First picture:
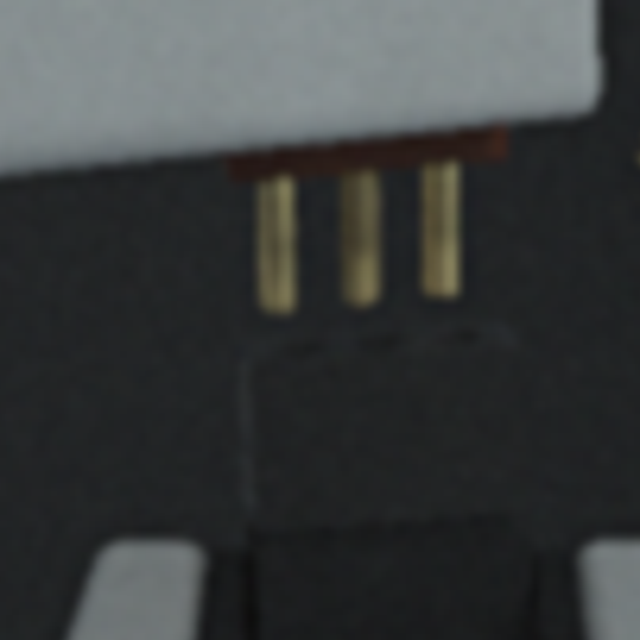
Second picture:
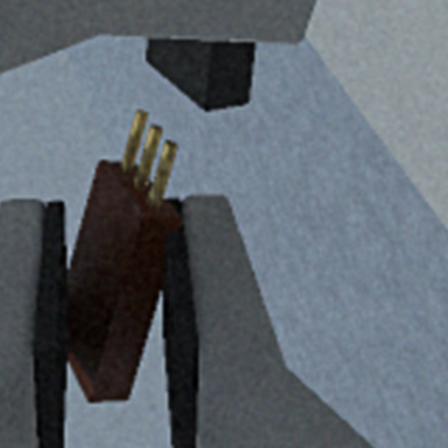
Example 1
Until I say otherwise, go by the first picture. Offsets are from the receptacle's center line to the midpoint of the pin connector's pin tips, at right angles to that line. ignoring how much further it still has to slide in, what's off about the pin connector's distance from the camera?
it's too close
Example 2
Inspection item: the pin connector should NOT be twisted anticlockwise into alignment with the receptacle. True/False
True
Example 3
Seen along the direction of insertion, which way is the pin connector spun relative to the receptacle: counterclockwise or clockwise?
It's spun counterclockwise.
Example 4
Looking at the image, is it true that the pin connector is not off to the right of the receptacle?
Yes
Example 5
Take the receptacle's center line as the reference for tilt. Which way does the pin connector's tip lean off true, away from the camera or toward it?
Away
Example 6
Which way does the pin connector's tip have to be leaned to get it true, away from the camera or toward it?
Toward
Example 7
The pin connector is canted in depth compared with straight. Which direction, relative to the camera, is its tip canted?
Away from the camera
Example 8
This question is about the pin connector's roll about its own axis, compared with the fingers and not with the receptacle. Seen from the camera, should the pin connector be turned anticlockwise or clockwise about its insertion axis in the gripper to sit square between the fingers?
Anticlockwise
